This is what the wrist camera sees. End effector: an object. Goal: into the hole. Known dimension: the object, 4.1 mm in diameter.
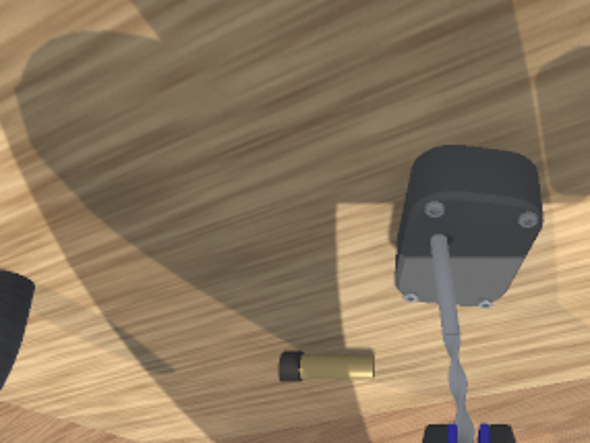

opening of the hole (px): x=445, y=239
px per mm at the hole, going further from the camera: 2.2
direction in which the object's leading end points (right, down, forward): [-0.13, -0.83, 0.54]
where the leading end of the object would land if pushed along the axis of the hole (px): x=438, y=231

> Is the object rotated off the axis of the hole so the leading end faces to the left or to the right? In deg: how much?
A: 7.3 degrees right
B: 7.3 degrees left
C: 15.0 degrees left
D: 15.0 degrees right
B

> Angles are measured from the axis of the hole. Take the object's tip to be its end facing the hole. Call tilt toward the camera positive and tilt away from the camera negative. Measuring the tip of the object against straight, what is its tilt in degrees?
+2.8°

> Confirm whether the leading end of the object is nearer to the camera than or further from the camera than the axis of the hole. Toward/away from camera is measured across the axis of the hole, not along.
nearer

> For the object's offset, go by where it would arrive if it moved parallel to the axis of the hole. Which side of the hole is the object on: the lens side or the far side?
the lens side
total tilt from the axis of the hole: 7.9 degrees
